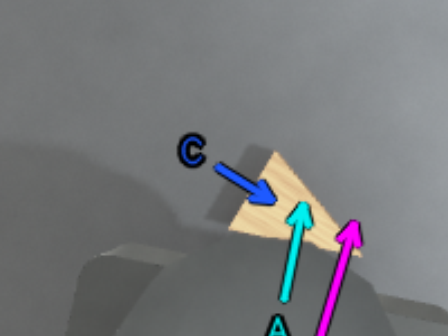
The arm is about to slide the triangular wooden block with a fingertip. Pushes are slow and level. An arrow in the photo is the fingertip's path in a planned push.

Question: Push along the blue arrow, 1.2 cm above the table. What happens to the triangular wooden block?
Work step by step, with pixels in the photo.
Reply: The push goes from [218, 167] to [271, 200].
In the photo, it goes mostly right.
The center of mass is at [289, 210].
The push's line passes through the center of mass.
Pushing right, through the center of mass, slides it with almost no turn.
Answer: It slides along with almost no turn.
